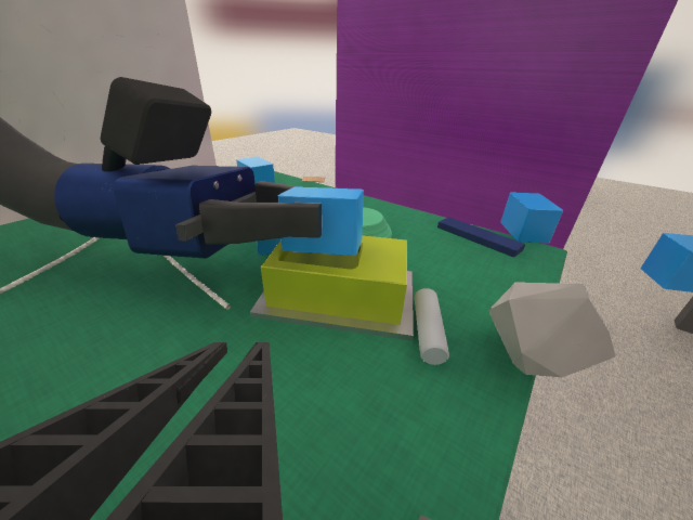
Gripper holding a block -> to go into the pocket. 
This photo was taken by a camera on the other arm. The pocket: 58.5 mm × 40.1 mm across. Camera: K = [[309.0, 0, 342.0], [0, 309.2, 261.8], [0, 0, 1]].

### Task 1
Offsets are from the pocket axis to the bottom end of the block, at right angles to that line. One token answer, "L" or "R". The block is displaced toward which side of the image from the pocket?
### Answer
R
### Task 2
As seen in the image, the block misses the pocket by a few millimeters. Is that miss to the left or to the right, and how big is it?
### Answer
To the right, 1.9 mm
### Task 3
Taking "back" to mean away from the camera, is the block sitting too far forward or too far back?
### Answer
too far forward
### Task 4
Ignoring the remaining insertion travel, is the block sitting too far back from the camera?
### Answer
No.
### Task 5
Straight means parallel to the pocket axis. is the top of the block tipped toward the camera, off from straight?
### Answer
no
